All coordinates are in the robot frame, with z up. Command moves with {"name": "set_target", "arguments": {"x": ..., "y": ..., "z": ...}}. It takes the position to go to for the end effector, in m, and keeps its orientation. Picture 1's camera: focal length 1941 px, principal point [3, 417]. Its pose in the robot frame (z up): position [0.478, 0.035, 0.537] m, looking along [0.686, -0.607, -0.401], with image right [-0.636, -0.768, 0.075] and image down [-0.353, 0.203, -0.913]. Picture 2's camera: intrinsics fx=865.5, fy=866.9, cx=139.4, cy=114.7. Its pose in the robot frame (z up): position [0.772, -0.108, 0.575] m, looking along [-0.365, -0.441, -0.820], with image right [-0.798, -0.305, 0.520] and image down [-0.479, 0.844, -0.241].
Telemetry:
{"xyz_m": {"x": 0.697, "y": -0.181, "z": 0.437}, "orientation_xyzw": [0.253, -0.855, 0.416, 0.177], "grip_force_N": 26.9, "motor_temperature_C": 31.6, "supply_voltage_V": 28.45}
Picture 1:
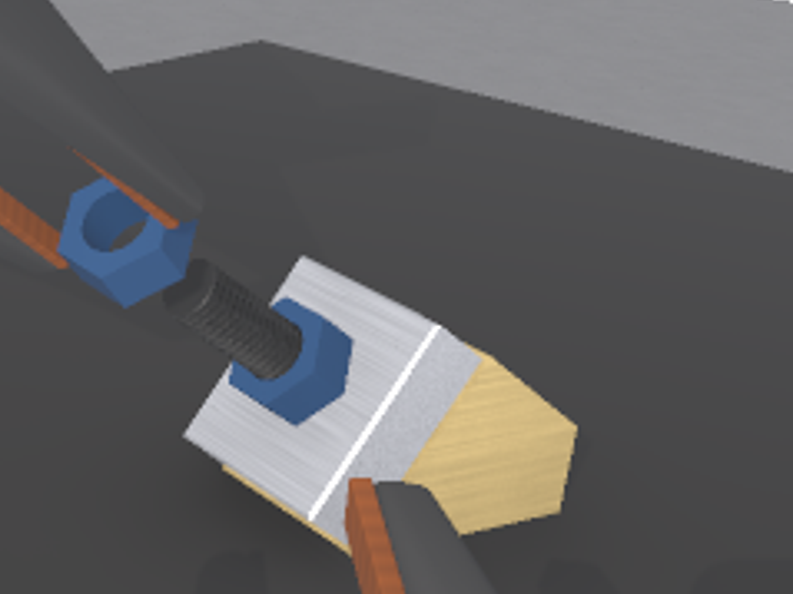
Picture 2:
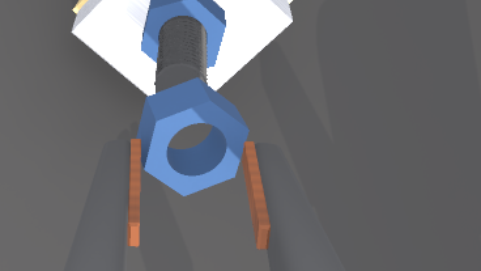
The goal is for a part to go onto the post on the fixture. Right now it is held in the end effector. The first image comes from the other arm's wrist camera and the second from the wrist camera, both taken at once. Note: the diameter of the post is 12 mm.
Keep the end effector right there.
{"name": "set_target", "arguments": {"x": 0.697, "y": -0.181, "z": 0.437}}

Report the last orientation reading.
[0.253, -0.855, 0.416, 0.177]
